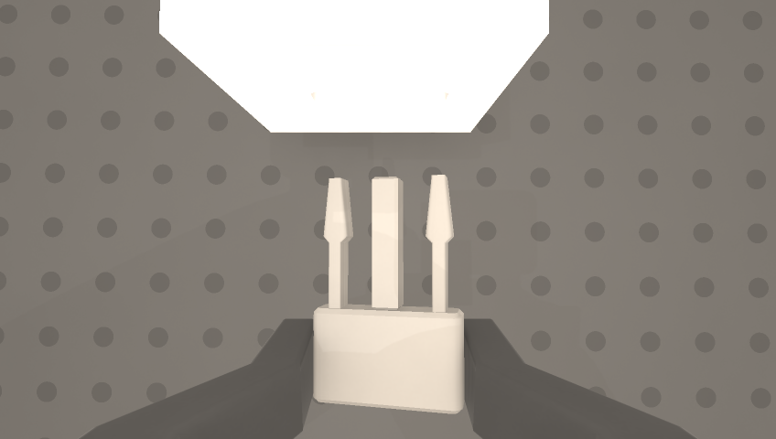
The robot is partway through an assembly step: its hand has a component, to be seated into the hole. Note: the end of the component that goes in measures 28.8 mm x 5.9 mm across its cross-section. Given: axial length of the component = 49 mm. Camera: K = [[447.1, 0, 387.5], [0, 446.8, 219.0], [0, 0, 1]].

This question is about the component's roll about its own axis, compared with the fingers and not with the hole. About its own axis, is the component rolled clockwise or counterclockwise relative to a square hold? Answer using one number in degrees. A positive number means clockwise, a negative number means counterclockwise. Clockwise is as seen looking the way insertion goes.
-13
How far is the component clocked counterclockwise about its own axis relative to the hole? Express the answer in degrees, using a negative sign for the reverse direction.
13
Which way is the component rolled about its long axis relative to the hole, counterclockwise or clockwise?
Counterclockwise
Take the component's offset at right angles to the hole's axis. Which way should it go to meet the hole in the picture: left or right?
Left
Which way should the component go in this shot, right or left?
It should go left.
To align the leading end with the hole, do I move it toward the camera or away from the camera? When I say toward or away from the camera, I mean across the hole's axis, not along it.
Toward
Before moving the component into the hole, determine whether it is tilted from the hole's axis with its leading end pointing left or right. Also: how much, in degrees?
0°
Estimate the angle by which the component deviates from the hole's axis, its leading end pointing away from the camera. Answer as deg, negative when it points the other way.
0
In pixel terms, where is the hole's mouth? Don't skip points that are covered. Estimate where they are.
(379, 97)
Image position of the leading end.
(388, 178)
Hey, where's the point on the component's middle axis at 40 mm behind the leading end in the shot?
(388, 359)
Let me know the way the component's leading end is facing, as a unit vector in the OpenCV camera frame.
[0.00, -1.00, 0.04]
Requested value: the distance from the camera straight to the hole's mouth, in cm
10.2 cm
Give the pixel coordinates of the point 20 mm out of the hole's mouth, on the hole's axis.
(379, 187)
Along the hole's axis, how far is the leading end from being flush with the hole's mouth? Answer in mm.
17.8 mm
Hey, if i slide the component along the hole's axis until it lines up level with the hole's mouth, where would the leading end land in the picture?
(388, 99)
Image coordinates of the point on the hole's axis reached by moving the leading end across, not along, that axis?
(379, 177)
